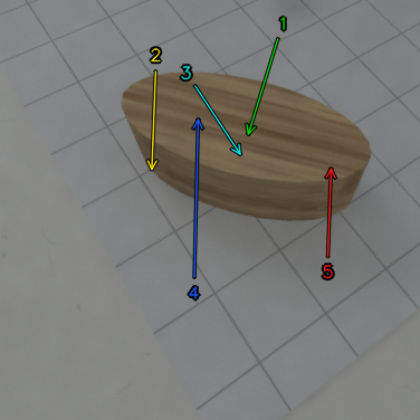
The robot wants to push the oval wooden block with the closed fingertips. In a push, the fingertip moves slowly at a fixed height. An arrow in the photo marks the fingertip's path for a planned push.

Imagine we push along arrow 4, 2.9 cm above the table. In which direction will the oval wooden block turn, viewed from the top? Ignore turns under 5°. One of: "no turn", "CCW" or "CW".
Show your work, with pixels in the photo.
The push goes from (194, 277) to (198, 119).
In the photo, it goes mostly up.
The center of mass is at (245, 148). Projected to the push's height, it's at (244, 134).
The push's line passes left of the center of mass.
Pushing up, left of the center of mass, turns it clockwise.
Answer: CW
